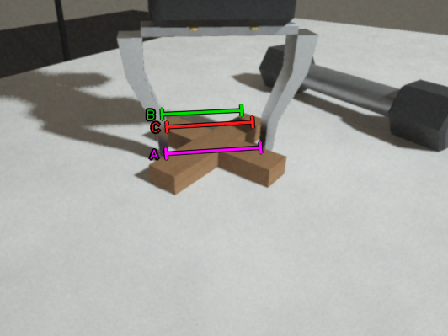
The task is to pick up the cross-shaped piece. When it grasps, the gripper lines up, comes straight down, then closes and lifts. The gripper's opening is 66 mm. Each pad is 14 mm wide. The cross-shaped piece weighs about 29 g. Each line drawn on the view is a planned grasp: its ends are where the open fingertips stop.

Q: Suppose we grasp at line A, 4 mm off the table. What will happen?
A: It's held firmly, and lifts cleanly.
